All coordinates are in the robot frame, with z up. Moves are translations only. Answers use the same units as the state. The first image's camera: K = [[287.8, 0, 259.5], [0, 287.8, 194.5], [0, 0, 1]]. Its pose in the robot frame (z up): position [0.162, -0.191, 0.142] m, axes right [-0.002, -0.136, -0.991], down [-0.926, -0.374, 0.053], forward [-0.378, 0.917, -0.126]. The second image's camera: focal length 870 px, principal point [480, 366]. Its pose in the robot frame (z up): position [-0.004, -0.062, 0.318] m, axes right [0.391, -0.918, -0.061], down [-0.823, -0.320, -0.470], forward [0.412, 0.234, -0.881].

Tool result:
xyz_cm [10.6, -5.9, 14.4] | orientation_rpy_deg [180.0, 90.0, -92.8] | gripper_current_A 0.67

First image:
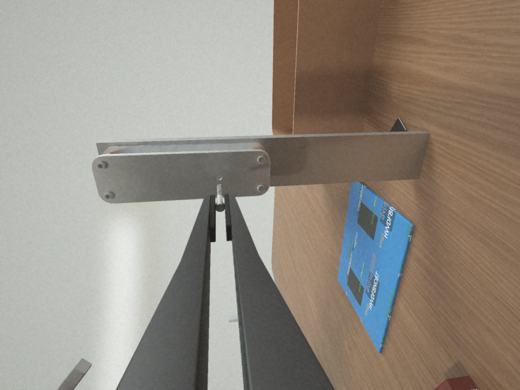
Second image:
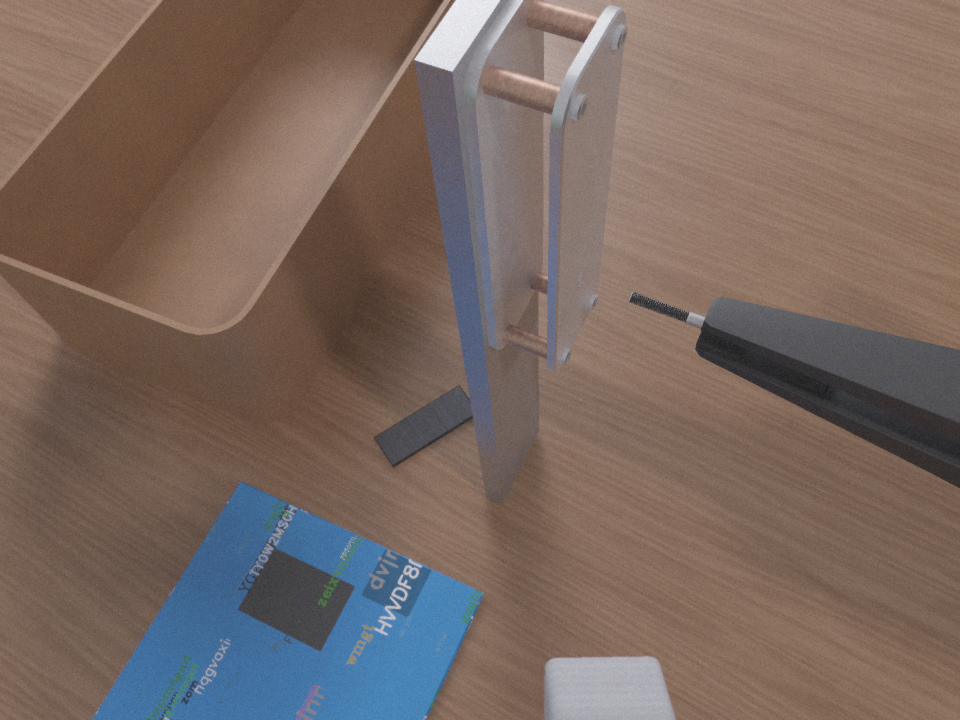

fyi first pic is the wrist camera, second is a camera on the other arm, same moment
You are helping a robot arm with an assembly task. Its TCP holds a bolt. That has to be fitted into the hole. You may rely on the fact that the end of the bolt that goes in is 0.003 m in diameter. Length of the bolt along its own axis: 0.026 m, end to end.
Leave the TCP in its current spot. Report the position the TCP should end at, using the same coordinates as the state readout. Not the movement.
[10.6, -5.9, 14.4]
